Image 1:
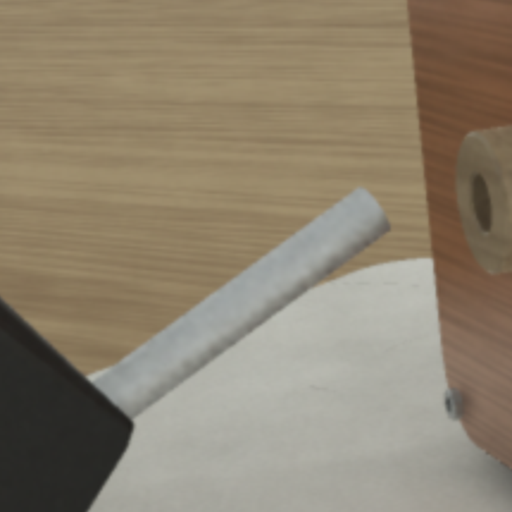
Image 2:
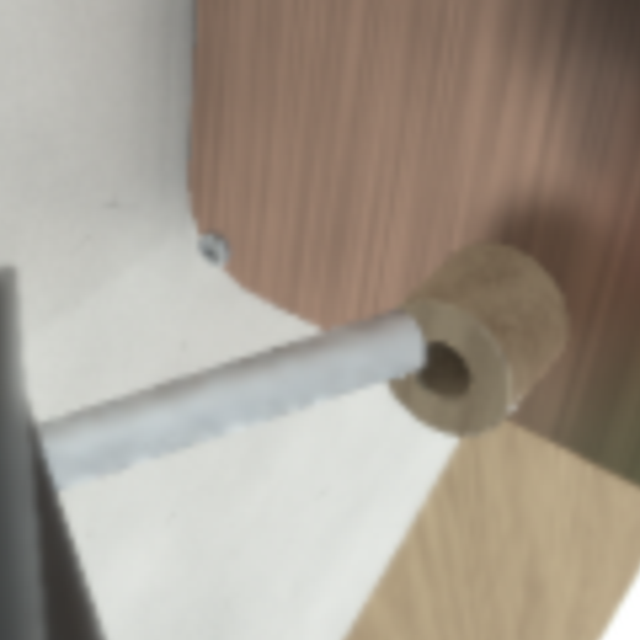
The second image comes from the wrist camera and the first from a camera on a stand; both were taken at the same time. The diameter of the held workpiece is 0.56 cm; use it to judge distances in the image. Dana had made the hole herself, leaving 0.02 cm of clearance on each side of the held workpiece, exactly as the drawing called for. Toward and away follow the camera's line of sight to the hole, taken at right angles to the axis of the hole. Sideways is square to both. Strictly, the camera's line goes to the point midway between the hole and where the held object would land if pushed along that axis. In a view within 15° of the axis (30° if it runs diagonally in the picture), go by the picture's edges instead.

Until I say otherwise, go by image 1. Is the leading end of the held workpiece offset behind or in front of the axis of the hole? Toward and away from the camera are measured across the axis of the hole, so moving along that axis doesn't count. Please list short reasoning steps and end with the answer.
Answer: Image 1: tip at (374, 208), hole at (480, 203)
Image 2: tip at (406, 339), hole at (441, 371)
Let g be the gap along the axis, d the offset away from image 1's camera, and s the offset downward in image 1
s ≈ -1.2 mm
In image 1 it looks 11.1 mm out along the axis: 0.94 g + 0.33 d = 11.1
In image 2 it looks 0.2 mm out along the axis: 0.68 g - 0.6 d + 0.43 s = 0.2
Solving: g = 8.7 mm, d = 8.7 mm
So: behind
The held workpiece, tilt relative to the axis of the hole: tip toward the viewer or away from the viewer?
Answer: toward
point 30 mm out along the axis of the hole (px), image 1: (200, 249)
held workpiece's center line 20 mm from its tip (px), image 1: (223, 319)
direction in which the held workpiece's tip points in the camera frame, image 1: [0.79, -0.59, 0.17]
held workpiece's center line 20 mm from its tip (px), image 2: (200, 407)
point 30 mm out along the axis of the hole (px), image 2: (261, 552)
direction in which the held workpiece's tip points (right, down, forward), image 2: [0.92, -0.31, 0.25]
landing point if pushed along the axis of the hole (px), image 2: (452, 295)
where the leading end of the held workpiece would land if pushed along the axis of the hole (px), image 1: (451, 196)
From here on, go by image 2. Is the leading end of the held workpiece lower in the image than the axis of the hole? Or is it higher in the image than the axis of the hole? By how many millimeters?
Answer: 4.3 mm higher
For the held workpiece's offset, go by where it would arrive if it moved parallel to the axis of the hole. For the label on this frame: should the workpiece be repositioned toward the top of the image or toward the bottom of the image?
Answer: Bottom
